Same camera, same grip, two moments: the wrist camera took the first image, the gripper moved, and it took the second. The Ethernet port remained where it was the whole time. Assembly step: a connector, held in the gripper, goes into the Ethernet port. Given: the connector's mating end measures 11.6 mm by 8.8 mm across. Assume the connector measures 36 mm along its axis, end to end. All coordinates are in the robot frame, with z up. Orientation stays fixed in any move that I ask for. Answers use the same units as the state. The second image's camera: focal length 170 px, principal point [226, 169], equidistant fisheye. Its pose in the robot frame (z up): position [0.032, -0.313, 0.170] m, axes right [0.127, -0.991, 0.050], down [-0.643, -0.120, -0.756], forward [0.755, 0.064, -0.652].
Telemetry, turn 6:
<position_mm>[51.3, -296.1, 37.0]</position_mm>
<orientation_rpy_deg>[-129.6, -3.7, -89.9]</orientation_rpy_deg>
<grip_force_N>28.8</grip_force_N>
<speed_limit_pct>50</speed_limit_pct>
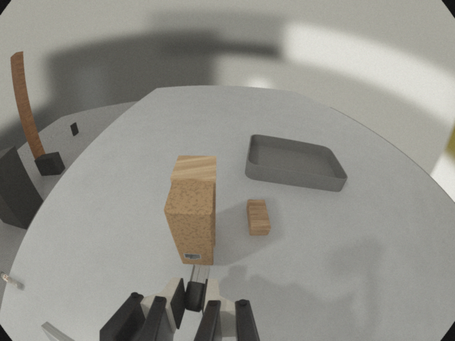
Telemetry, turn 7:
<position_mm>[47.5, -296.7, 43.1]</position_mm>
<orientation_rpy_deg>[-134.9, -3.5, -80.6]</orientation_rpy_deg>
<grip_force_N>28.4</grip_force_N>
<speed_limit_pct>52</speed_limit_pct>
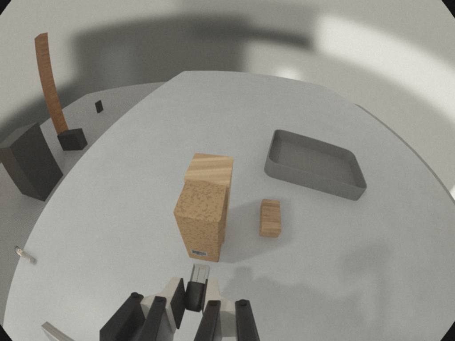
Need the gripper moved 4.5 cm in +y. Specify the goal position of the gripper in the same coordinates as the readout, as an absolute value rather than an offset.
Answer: [47.5, -251.7, 43.1]
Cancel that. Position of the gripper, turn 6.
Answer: [51.3, -296.1, 37.0]
